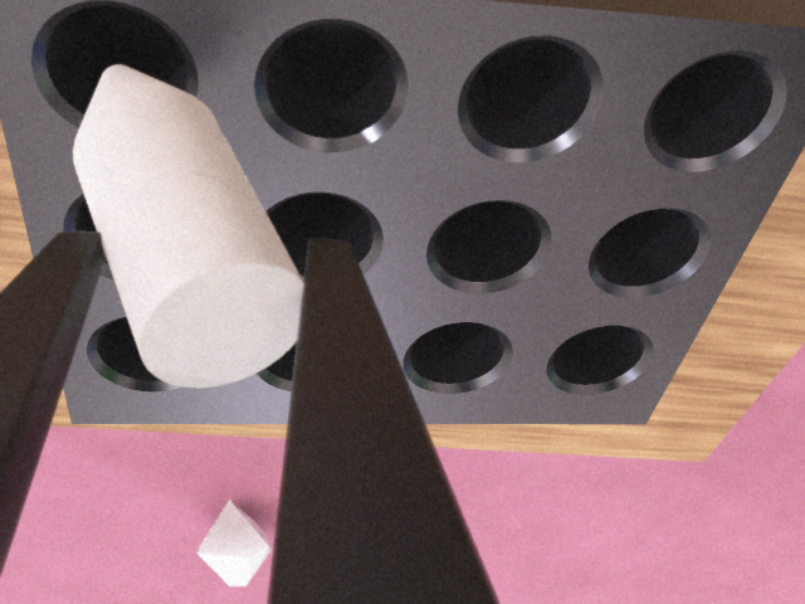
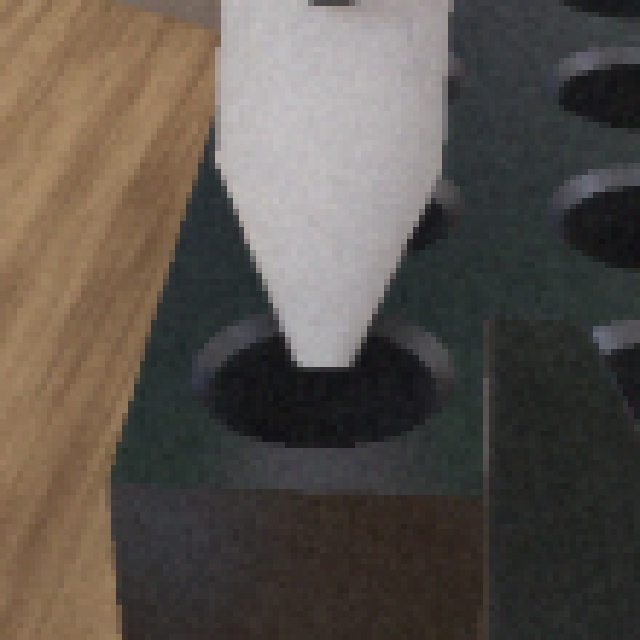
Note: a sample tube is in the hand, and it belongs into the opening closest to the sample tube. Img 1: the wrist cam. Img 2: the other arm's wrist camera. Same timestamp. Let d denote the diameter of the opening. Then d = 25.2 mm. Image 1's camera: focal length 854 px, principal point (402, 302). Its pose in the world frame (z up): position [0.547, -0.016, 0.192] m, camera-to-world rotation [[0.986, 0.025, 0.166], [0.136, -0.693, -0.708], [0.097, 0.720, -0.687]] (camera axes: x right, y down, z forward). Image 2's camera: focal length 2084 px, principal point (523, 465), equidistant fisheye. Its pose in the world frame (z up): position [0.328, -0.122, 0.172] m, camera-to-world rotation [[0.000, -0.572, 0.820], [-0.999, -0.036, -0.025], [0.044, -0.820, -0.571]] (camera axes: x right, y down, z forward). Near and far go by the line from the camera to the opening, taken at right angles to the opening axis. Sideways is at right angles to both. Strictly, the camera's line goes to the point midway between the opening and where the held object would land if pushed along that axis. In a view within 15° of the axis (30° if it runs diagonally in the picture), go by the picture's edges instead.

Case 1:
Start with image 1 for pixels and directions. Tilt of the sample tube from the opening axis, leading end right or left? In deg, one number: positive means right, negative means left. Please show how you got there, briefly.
Leading end at (118, 79)
50 mm back along its center line: (198, 261)
If it were straight, that would be at (72, 270)
The difference has a component of 120.1 px right
At about 7.2 px/mm, that's 120.1 / 7.2 = 16.7 mm
Its back end leans asin(16.7 / 50) = 20° that way, so its leading end points left
So: -20
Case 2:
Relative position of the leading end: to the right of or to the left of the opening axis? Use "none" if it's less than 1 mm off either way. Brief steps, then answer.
Leading end at (118, 79), opening at (116, 75)
Gap along the axis ≈ 1.2 mm
Pushed straight in, it lands at (119, 76)
Its miss has a component of 2.5 px right
Scale that way ≈ 5.86 px/mm
Offset = 2.5 / 5.86 = 0.4 mm
So: none
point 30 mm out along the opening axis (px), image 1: (91, 177)
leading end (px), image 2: (323, 361)
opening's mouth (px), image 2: (323, 373)
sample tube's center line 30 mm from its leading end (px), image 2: (332, 87)
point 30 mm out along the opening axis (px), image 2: (321, 125)
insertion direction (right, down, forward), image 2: [-0.04, 0.82, 0.57]
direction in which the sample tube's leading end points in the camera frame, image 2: [-0.05, 0.97, 0.25]
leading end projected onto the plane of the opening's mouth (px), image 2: (323, 371)
